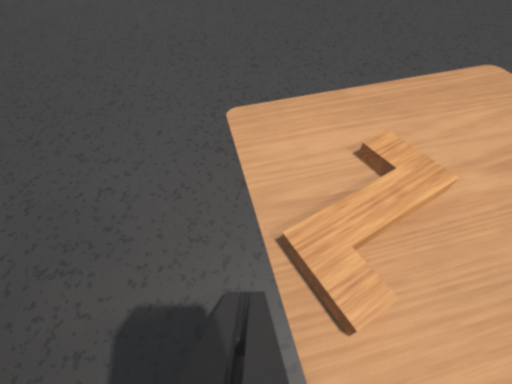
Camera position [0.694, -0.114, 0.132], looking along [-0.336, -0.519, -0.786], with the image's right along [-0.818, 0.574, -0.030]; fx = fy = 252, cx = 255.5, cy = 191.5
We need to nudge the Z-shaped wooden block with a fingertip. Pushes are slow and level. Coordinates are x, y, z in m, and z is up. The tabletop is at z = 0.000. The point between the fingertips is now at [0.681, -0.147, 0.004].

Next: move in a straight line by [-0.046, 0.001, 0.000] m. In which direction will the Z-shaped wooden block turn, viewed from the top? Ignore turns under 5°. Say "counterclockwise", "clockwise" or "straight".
straight
